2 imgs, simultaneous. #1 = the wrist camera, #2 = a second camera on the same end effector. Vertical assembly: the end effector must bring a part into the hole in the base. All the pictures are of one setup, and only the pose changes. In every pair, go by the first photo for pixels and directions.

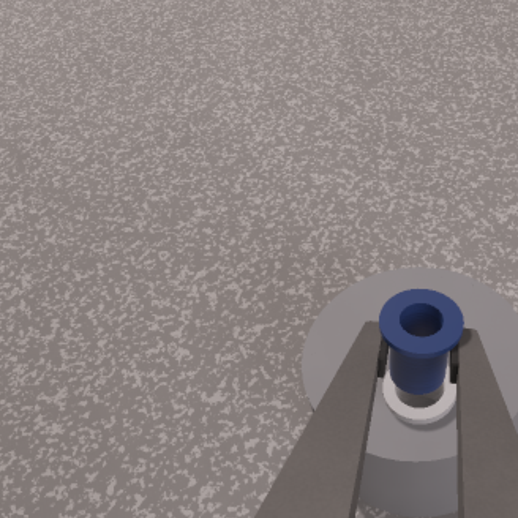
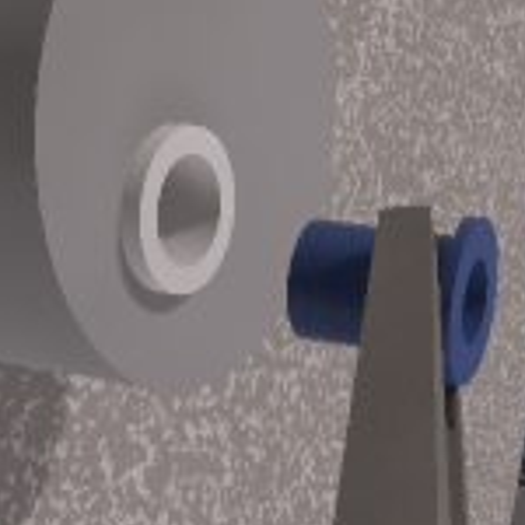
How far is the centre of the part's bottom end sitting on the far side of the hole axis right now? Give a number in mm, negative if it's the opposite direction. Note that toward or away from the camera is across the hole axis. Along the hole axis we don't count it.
-9.1
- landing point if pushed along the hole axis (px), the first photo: (419,410)

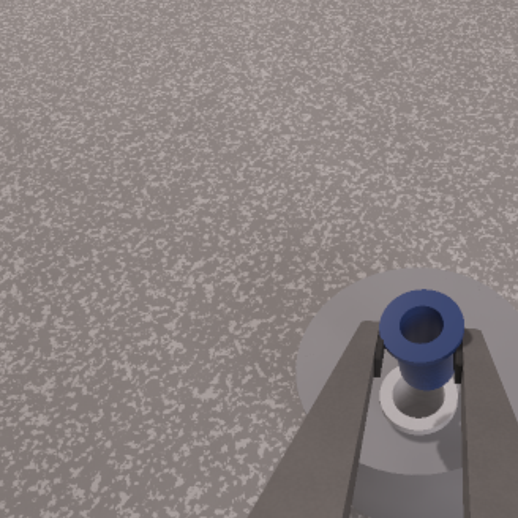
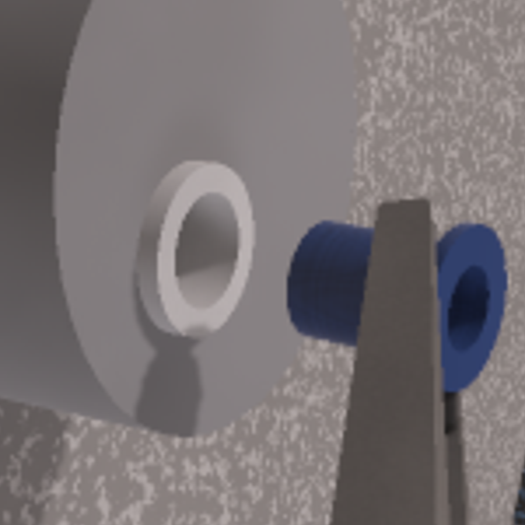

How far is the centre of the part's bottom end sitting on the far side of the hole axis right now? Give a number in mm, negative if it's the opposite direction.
0.2
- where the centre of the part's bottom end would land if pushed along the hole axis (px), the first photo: (427,393)

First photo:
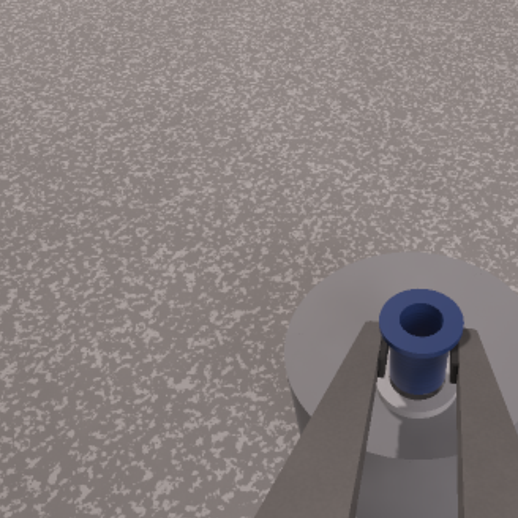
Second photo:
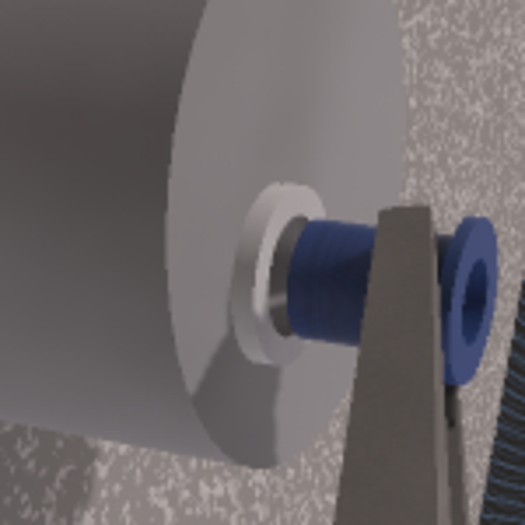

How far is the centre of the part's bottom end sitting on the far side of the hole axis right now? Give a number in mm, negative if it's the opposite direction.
0.0
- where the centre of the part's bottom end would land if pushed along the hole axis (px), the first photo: (417,375)

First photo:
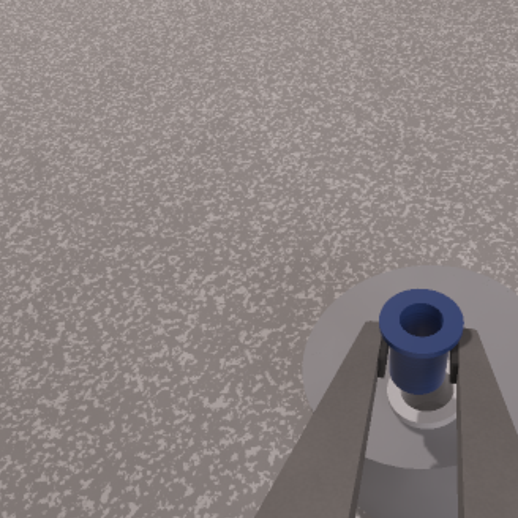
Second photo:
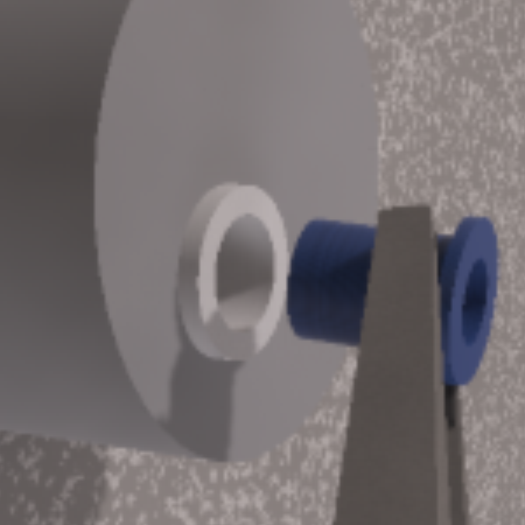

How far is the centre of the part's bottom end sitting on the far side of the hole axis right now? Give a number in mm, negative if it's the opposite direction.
-1.6
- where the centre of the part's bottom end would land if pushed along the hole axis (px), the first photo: (419,392)

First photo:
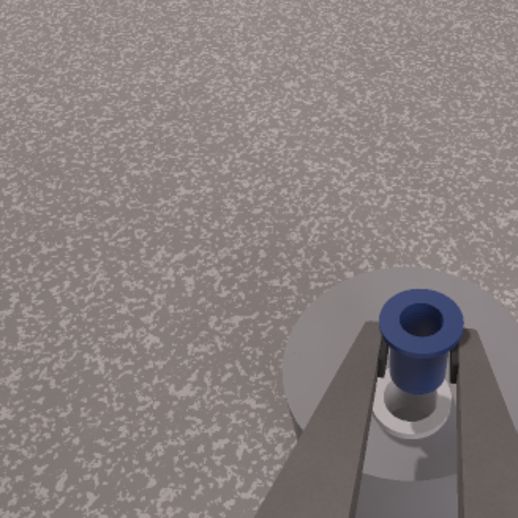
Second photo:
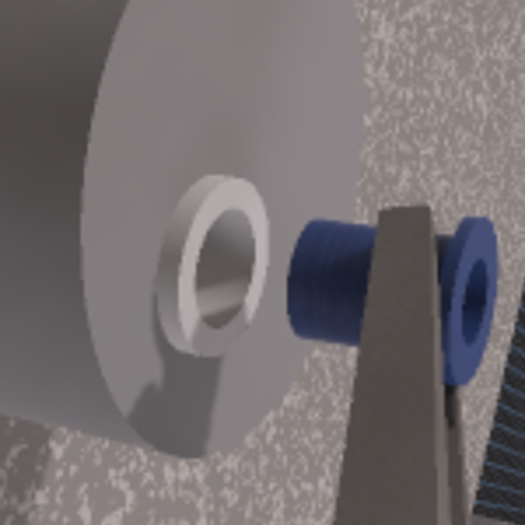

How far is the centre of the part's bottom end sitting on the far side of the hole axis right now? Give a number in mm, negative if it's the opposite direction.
2.1
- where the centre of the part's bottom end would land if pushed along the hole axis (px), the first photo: (415,391)

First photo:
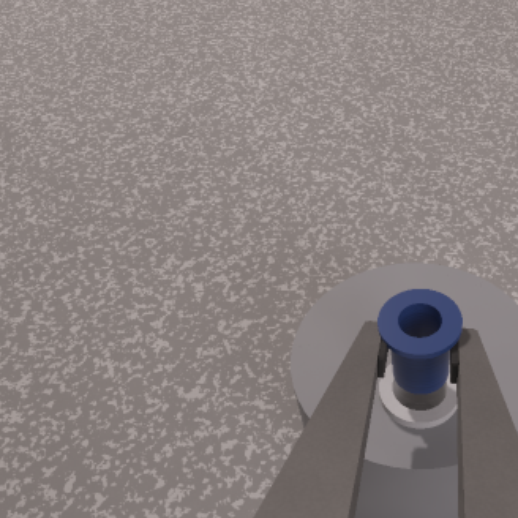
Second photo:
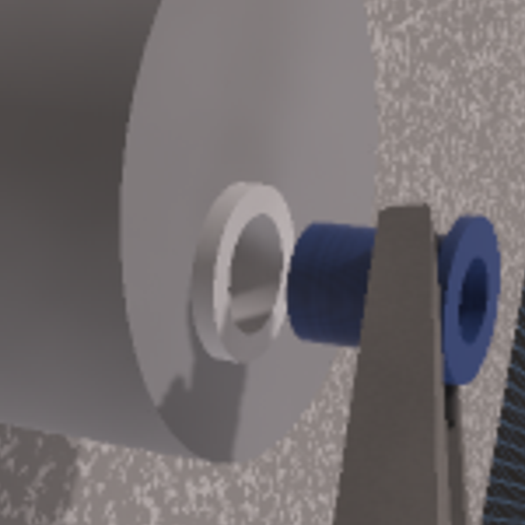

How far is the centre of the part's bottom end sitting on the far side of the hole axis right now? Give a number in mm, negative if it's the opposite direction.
0.1
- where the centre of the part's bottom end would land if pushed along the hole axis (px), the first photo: (419,386)
